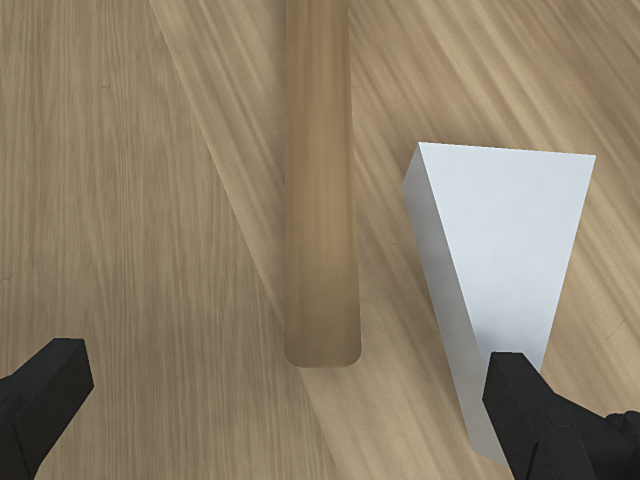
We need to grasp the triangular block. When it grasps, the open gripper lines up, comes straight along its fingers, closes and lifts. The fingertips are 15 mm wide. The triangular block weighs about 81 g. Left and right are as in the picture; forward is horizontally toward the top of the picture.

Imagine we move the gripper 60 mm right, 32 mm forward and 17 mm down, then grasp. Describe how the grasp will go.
It's held firmly, and lifts cleanly.
